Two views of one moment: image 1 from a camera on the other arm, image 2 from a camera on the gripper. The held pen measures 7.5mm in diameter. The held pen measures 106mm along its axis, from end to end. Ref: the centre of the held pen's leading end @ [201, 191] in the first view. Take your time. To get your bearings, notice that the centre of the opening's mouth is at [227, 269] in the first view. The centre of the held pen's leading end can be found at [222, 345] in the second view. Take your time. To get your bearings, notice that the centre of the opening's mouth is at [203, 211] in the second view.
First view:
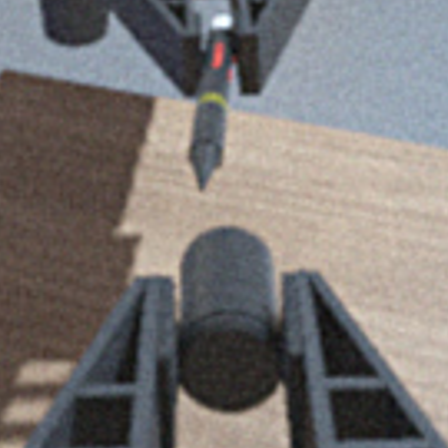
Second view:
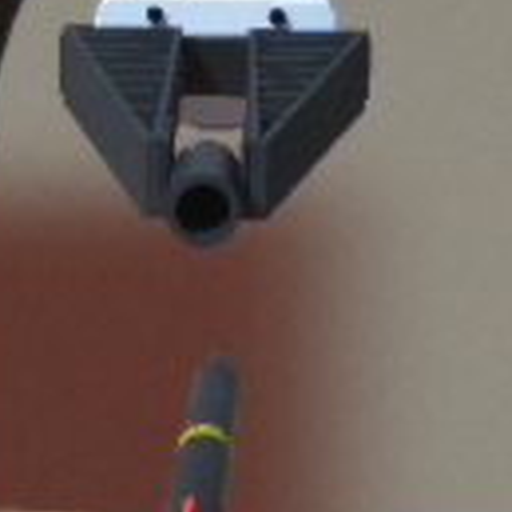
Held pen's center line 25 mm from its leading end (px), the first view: [207, 141]
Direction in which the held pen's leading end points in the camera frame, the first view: [-0.05, 0.28, -0.96]
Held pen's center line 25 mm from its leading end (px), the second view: [212, 405]
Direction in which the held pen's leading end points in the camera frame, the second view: [0.08, -0.28, 0.96]
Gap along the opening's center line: 49 mm
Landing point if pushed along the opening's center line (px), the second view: [225, 254]
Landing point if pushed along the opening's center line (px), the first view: [199, 319]

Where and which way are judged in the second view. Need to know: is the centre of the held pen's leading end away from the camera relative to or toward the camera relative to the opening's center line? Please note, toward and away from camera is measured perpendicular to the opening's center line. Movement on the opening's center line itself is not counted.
Away

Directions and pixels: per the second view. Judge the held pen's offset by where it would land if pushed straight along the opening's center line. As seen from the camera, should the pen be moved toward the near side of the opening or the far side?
near

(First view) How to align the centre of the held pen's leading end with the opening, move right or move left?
Right

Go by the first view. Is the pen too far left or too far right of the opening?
left
